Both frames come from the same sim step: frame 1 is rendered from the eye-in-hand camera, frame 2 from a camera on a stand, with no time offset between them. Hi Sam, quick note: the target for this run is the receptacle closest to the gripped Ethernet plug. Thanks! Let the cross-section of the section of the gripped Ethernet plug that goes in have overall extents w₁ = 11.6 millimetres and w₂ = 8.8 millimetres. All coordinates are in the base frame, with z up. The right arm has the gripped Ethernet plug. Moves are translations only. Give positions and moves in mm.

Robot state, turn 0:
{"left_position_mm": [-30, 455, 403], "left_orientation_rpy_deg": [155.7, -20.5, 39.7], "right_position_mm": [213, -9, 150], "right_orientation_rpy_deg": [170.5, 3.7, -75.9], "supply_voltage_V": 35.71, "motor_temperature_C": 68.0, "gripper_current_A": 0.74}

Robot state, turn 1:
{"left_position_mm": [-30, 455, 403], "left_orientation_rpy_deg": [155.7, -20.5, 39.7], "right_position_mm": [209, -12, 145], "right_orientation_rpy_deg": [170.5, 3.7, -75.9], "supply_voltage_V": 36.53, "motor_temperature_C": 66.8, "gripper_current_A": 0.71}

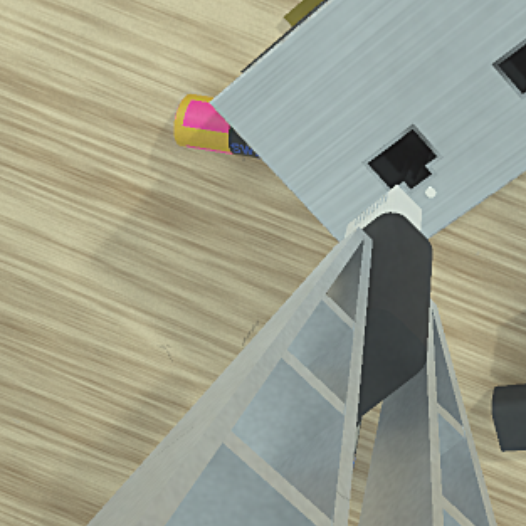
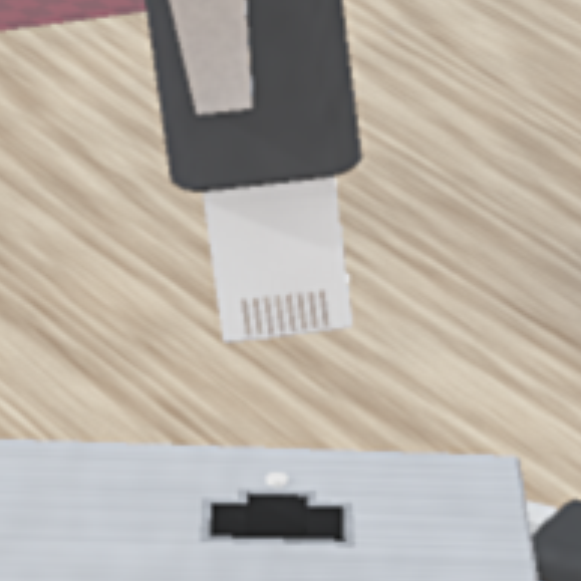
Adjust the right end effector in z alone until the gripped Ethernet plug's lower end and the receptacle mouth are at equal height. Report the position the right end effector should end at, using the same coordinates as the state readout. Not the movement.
[209, -12, 126]
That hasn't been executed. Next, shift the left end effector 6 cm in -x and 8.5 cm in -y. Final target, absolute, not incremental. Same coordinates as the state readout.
[-90, 370, 403]
